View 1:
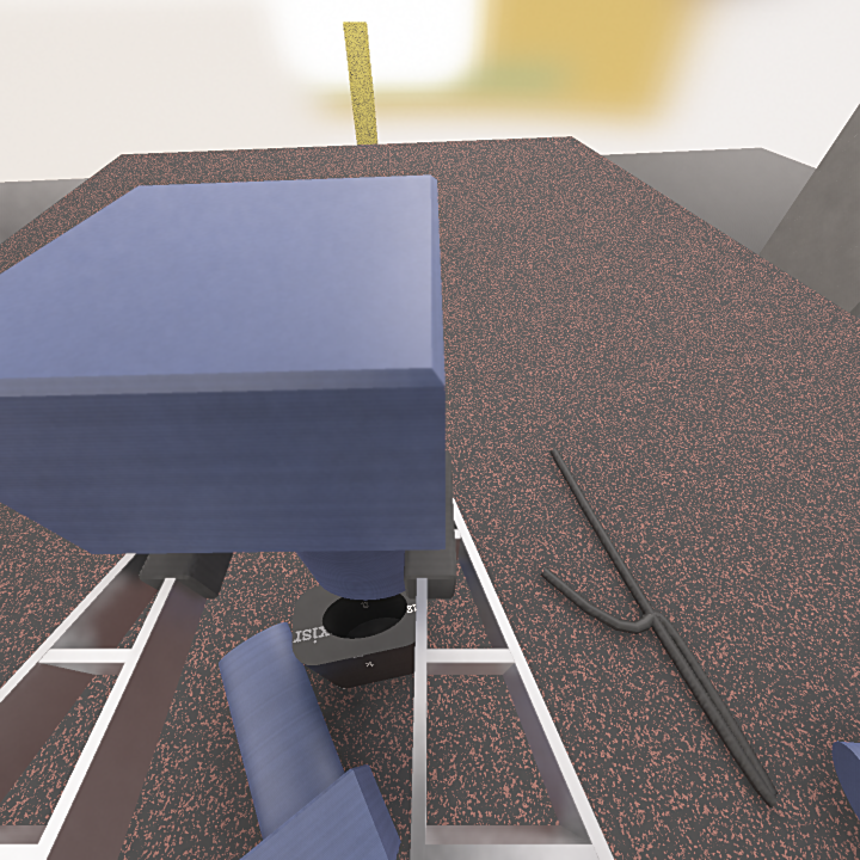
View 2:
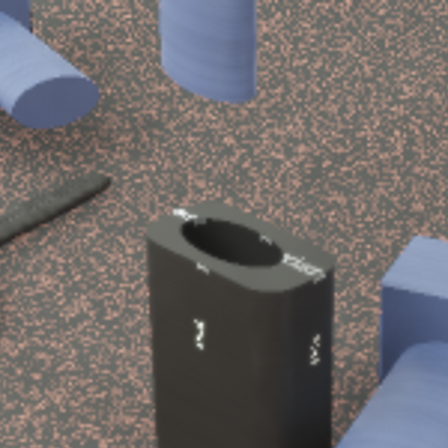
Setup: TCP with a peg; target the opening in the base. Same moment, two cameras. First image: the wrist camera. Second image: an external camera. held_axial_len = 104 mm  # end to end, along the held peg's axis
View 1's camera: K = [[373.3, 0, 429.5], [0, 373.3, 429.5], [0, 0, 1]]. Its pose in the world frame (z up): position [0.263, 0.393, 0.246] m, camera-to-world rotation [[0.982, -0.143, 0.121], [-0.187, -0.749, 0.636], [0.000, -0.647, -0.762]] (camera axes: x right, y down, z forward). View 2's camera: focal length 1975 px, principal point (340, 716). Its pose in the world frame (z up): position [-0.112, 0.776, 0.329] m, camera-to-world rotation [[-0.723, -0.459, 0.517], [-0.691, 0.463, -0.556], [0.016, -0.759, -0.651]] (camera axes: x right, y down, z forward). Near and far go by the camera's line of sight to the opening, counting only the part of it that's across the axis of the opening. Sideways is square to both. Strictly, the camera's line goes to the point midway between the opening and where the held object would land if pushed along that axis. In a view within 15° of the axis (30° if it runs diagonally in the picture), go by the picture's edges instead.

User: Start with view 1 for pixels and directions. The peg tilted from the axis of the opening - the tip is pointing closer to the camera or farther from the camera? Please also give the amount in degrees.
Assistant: closer, 1°
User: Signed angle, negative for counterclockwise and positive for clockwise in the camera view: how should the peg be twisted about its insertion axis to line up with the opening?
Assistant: -11°
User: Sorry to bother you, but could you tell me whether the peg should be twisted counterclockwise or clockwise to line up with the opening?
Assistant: Counterclockwise
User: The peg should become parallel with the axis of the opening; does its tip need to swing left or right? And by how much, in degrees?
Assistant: left, 1°
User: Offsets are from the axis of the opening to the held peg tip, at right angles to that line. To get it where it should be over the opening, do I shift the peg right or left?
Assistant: left
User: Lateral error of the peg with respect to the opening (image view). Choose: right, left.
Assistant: Right
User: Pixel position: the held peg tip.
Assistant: (368, 570)
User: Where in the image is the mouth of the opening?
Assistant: (365, 612)
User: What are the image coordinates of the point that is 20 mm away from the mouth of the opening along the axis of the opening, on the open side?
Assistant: (358, 597)
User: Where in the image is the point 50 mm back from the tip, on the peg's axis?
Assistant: (334, 488)
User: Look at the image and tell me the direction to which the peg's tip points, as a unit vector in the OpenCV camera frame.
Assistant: [0.03, 0.65, 0.76]
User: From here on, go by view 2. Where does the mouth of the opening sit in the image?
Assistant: (231, 242)
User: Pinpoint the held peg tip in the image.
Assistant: (208, 75)
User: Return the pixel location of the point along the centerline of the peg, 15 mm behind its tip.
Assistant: (207, 18)
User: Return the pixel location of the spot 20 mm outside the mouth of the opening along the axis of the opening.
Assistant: (230, 173)
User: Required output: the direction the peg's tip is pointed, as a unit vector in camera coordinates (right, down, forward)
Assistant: [-0.03, 0.74, 0.68]
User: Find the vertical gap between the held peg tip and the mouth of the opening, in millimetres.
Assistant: 44.5 mm
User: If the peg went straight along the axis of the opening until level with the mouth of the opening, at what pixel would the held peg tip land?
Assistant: (213, 234)
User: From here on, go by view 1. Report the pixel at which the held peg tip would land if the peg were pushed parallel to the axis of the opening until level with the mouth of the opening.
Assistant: (382, 608)
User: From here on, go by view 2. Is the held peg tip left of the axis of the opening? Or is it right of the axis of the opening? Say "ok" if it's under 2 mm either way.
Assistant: left
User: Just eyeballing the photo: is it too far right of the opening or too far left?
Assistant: It's too far left.
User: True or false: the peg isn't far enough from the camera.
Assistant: False
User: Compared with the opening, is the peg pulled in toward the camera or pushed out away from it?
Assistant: Pushed out
